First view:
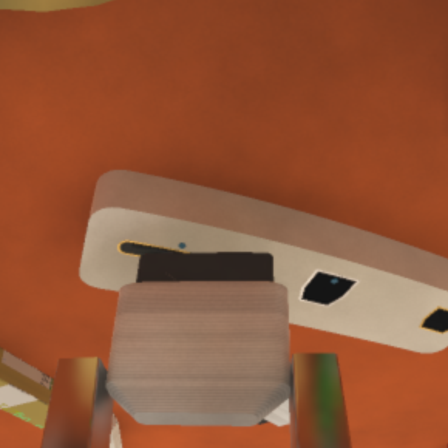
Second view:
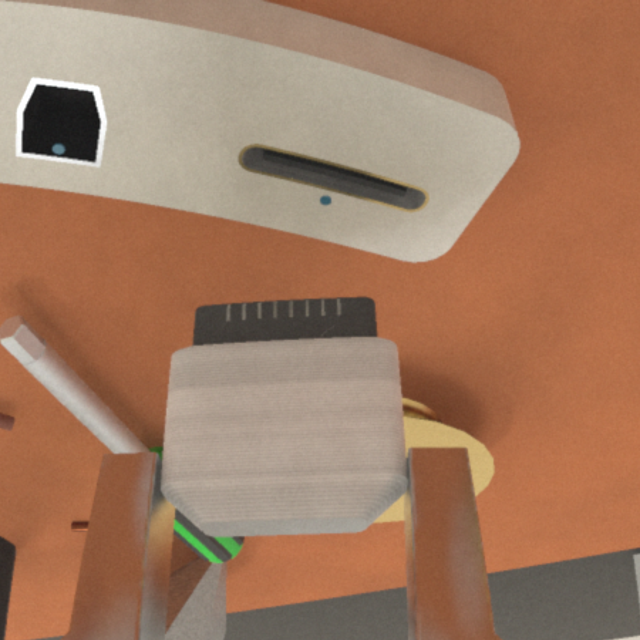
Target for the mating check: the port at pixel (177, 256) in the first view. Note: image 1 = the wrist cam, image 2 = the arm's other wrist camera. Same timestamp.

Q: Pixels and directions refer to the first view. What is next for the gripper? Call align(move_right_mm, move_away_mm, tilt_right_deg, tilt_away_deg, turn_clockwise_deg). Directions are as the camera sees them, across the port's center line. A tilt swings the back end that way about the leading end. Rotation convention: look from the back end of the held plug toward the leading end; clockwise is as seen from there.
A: align(-7.2, 18.2, 2, 1, 22)
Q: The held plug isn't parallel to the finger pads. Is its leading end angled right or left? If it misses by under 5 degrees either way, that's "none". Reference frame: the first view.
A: none
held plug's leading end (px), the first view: (205, 257)
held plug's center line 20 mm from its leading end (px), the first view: (201, 329)
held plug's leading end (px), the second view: (284, 306)
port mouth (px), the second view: (336, 178)
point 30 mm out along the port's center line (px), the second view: (337, 315)
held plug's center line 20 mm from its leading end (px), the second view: (283, 405)
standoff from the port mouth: 14.1 mm
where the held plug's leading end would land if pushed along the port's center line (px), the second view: (287, 248)
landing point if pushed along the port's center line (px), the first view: (207, 213)
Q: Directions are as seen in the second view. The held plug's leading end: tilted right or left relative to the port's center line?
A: left
